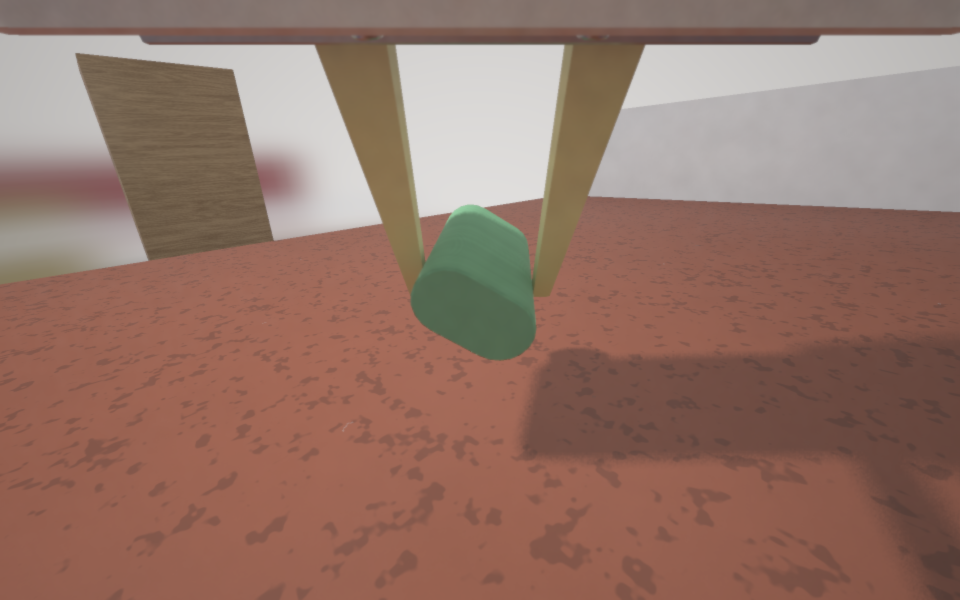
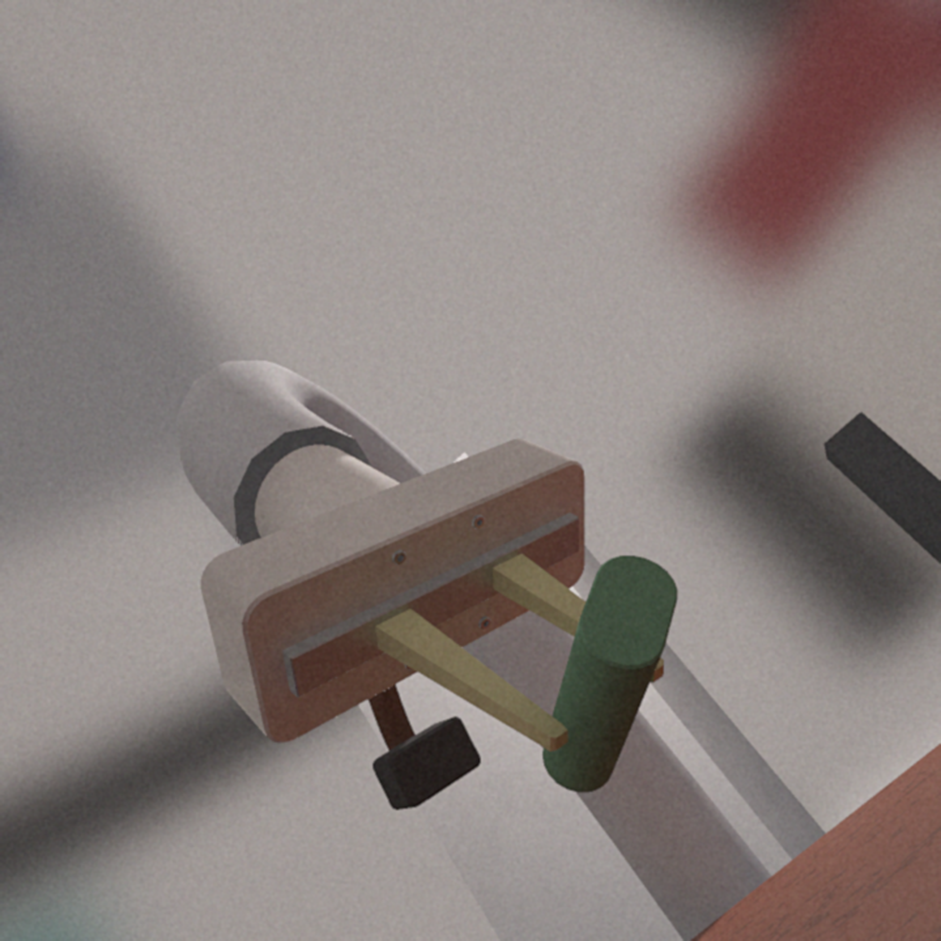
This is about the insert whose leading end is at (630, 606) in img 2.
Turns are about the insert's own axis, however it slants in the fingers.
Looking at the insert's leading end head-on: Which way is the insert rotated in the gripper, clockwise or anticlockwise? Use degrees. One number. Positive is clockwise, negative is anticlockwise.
-31
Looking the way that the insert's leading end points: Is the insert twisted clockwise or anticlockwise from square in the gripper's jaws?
Clockwise
